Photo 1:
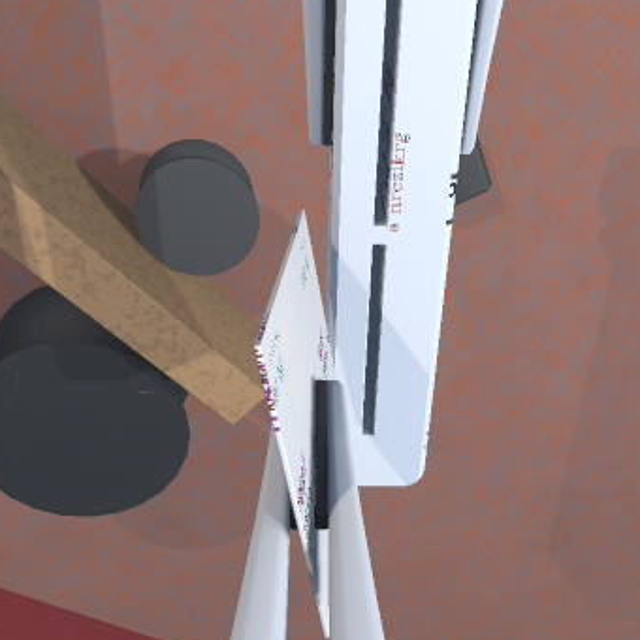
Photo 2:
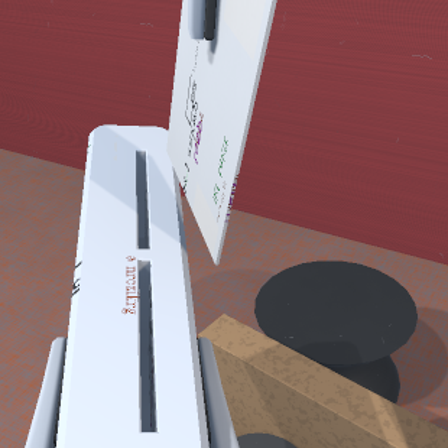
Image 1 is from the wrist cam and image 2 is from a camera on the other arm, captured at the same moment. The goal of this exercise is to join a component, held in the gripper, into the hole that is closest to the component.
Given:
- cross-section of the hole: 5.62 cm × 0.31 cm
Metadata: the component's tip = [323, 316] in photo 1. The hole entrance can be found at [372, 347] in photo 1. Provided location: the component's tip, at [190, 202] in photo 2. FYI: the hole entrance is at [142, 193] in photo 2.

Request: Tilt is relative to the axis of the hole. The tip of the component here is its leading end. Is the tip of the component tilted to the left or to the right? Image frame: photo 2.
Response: The tip is tilted to the left.

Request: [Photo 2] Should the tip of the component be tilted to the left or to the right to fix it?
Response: The tip should be tilted to the right.

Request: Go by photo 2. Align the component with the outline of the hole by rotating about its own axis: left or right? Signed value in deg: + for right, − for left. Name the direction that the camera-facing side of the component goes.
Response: -11.5

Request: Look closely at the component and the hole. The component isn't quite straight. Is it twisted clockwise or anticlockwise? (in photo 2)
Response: anticlockwise

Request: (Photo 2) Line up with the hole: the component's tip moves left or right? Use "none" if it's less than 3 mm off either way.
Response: Left

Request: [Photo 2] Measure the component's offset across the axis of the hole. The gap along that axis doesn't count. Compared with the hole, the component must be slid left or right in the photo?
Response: Left

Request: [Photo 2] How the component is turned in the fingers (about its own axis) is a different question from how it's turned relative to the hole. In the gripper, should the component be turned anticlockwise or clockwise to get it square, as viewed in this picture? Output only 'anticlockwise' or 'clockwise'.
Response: clockwise

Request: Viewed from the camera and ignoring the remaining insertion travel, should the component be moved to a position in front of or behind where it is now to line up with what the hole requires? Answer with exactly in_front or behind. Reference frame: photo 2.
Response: behind

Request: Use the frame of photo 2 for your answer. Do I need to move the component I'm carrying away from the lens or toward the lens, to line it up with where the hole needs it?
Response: I need to move it away from the lens.

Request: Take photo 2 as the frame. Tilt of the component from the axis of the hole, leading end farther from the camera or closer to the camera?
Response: Farther

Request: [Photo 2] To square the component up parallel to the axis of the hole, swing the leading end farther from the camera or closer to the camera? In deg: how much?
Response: 4.2° closer
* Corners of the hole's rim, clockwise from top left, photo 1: [372, 245], [385, 245], [372, 435], [361, 435]
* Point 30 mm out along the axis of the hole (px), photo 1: [380, 405]
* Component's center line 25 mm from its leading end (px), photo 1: [317, 354]
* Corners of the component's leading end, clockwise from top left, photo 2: [167, 153], [170, 153], [217, 261], [213, 262]
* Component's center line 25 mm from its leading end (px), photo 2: [202, 119]
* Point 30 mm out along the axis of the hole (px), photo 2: [143, 90]
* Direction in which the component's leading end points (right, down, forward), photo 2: [-0.12, 0.62, 0.77]
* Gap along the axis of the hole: 3.2 mm
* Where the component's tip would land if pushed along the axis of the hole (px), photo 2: [189, 212]
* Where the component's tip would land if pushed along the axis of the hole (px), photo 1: [322, 311]
